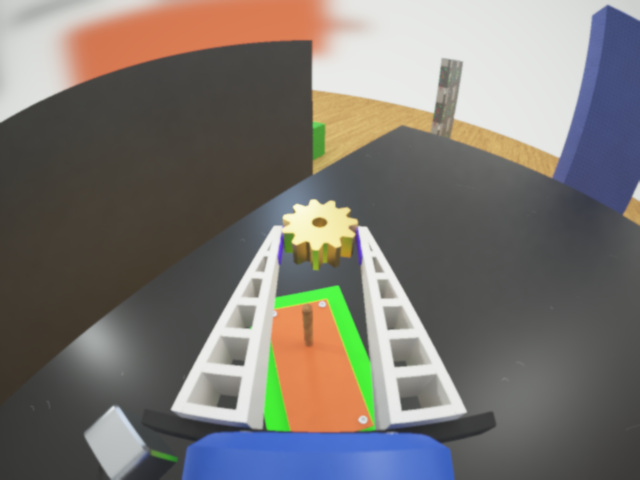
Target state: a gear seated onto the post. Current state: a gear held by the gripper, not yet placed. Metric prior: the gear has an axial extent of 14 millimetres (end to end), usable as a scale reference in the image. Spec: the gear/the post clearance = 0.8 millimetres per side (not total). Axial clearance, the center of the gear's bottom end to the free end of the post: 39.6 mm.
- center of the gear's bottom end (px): [319, 242]
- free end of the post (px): [307, 306]
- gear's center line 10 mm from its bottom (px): [319, 228]
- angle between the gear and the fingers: 86 deg
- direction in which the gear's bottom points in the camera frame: [0.00, 0.72, 0.70]
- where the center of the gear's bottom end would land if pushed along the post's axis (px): [319, 290]
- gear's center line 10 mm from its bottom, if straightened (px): [319, 227]
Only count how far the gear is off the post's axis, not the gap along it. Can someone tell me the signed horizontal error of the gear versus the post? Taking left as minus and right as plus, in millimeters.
+7.7 mm
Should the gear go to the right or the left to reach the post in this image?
The left
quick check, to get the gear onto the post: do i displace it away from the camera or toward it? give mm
toward the camera, 13.0 mm
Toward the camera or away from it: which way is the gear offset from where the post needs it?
Away
